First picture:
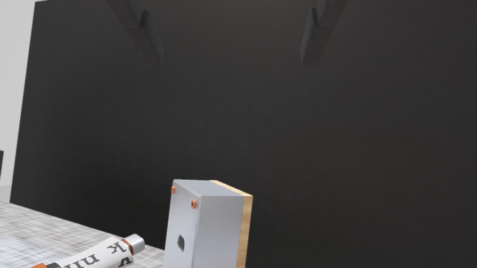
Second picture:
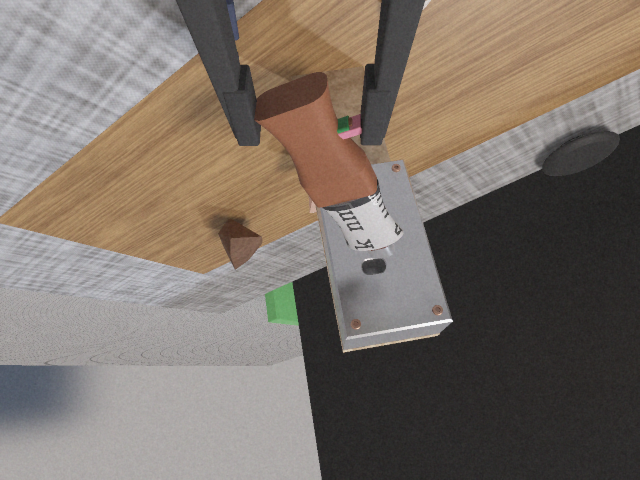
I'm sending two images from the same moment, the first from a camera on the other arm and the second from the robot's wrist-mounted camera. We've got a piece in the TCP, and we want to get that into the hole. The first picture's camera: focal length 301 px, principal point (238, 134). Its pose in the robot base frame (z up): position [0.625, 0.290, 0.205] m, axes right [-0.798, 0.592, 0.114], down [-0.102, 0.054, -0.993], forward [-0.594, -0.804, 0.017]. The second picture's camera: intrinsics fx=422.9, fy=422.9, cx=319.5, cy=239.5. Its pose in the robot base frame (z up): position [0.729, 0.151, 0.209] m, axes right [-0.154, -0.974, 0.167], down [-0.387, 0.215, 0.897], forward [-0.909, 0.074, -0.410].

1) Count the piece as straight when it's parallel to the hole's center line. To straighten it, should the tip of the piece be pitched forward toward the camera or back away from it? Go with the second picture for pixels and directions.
The tip should be pitched back away from the camera.

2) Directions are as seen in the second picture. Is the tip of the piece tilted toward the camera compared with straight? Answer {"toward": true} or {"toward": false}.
{"toward": true}

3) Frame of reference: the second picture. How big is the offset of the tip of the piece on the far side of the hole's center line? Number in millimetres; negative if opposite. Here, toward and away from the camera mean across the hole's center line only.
-1.5

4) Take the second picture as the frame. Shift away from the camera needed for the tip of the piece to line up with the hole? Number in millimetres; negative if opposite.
1.5

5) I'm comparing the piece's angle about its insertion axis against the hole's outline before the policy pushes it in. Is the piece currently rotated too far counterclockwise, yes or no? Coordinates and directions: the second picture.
No.

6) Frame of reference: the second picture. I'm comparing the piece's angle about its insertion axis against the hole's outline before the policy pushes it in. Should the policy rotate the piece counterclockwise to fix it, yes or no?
Yes.

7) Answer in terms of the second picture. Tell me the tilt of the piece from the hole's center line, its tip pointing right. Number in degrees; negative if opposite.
26

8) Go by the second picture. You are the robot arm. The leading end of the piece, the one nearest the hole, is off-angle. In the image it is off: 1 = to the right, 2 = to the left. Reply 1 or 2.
1

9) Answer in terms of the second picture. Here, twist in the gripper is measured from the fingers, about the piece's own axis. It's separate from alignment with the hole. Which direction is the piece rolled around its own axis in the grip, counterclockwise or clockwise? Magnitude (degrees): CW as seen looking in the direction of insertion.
Clockwise, 2 degrees

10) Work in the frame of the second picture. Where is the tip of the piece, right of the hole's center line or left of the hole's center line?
Right

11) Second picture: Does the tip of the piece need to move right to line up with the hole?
No
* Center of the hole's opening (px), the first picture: (180, 243)
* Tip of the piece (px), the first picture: (139, 241)
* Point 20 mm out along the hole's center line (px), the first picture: (142, 246)
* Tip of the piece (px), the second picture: (382, 251)
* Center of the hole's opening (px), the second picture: (374, 266)
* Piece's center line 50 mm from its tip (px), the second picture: (333, 170)
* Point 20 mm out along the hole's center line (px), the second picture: (378, 248)
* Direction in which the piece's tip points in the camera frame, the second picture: [0.42, 0.52, 0.74]
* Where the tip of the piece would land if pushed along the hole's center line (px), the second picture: (376, 270)
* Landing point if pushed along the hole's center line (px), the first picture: (180, 239)

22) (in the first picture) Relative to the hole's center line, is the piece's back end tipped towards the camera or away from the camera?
Towards

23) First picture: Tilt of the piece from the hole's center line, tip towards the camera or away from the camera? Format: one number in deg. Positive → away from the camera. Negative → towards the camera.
16
